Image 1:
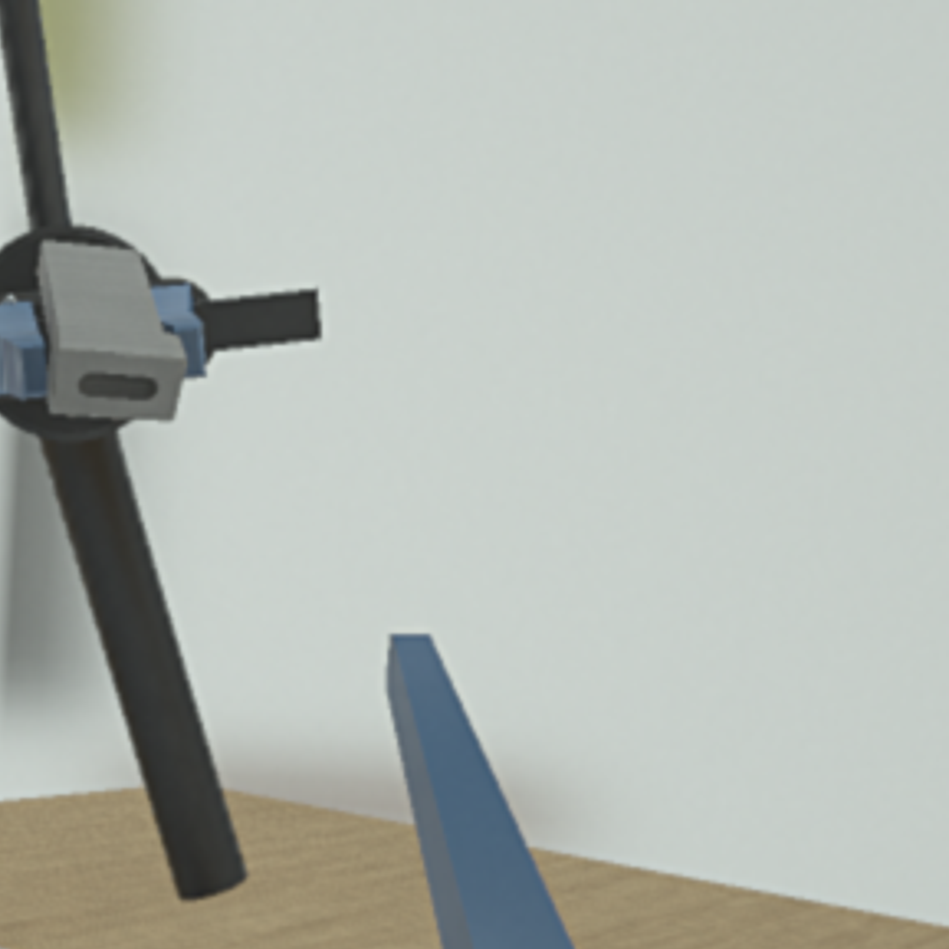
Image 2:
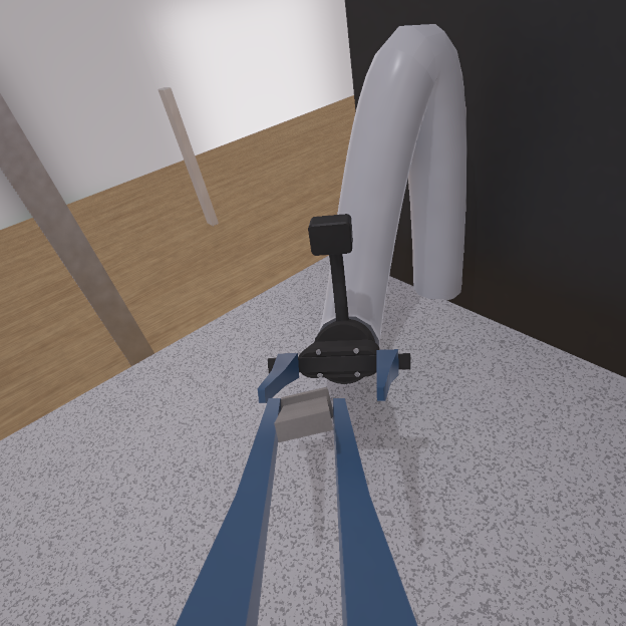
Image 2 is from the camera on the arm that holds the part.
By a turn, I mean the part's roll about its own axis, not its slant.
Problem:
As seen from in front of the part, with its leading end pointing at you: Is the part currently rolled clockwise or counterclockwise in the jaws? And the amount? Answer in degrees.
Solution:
13° clockwise

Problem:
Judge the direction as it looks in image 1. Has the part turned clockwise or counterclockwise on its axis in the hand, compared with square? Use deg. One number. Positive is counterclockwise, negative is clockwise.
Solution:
-13

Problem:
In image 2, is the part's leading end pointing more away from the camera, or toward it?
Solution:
Away

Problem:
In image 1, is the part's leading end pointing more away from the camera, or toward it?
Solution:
Toward

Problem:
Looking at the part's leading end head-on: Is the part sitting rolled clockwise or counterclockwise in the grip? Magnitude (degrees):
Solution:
13° clockwise

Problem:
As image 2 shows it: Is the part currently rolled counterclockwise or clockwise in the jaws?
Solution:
Counterclockwise
